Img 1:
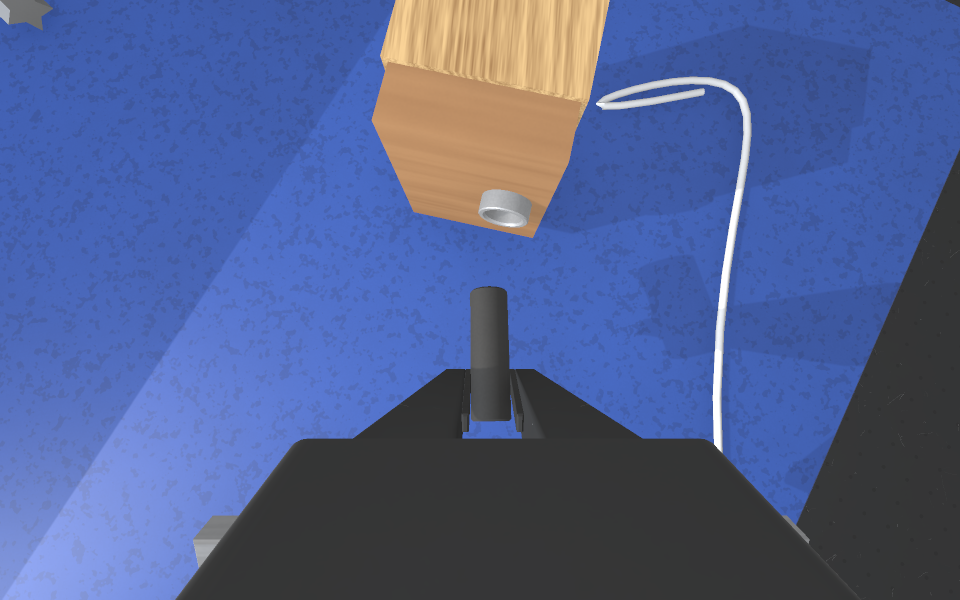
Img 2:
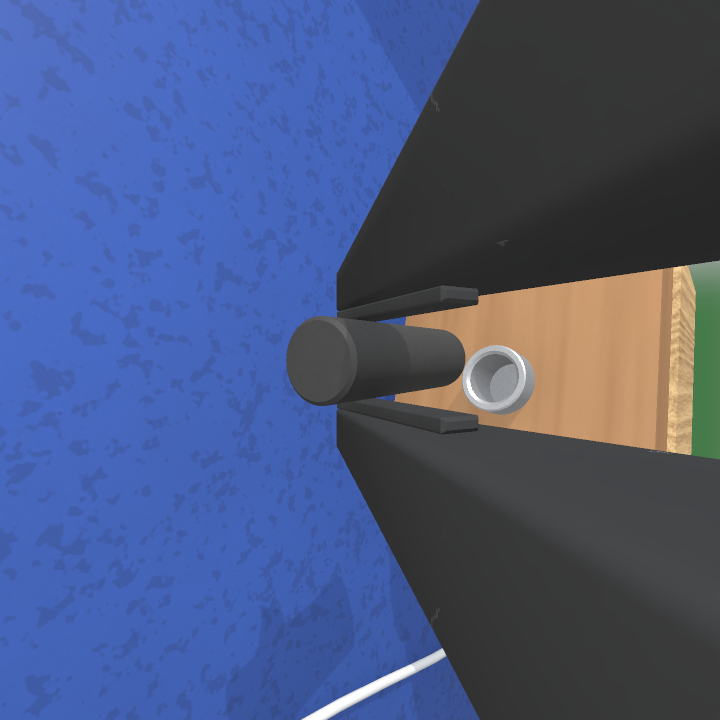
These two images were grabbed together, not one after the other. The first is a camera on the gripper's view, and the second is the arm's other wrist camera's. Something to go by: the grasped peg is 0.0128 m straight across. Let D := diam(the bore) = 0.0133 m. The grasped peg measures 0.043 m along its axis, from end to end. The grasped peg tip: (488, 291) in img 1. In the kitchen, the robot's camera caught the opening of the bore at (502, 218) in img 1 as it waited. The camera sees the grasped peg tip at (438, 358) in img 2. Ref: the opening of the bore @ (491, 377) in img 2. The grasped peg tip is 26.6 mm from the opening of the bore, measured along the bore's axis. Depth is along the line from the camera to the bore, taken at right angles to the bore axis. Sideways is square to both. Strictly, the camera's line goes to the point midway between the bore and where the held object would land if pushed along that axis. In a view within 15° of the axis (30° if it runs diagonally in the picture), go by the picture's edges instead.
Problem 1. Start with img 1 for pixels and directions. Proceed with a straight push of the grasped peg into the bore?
No. Tilt the grasped peg's rear end 13° left and 9° to the far side, pivoting on its tip. Move the grasped peg 0.7 mm left. Then push it straight in.
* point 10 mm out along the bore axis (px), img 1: (496, 245)
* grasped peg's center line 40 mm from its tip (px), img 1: (491, 410)
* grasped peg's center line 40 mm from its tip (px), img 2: (330, 360)
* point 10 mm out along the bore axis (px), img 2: (474, 369)
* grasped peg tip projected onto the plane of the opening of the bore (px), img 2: (490, 380)
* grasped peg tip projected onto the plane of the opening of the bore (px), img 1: (504, 219)
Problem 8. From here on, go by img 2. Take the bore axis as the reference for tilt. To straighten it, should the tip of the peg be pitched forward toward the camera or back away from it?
The tip should be pitched forward toward the camera.
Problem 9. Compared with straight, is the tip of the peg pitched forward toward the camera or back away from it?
The tip is pitched back away from the camera.
